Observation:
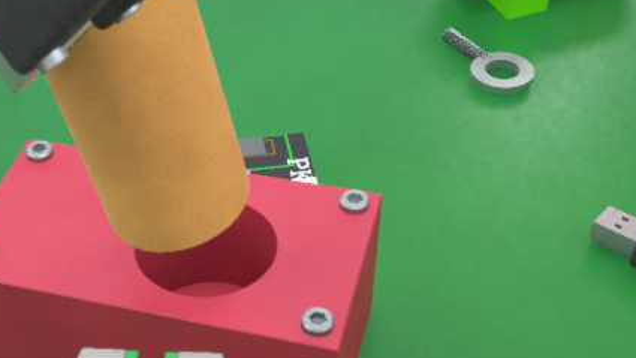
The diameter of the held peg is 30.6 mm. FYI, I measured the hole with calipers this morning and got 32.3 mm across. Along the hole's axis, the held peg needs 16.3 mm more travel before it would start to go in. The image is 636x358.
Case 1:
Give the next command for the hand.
Tilt the held peg's top 12° right and 2° away from the camera, pivoting on its tip. Shift the held peg 5 mm right and 4 mm away from the camera. Then slide it straight in.

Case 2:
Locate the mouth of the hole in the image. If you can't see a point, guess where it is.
(205, 244)

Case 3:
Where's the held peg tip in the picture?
(180, 204)

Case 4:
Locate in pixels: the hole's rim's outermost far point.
(201, 197)

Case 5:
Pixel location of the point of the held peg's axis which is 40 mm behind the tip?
(125, 55)

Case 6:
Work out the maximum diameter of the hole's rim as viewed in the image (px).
144 px

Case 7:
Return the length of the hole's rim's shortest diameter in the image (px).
99 px

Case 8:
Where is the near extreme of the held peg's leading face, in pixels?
(184, 249)

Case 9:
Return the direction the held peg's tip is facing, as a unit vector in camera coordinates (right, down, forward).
[0.28, 0.66, 0.70]

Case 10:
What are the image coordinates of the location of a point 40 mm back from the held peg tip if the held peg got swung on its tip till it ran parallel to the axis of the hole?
(168, 43)

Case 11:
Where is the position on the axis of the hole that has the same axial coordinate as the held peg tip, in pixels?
(202, 190)

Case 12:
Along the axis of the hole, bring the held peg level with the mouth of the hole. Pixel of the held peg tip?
(185, 259)

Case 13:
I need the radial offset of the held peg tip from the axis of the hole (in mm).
6 mm
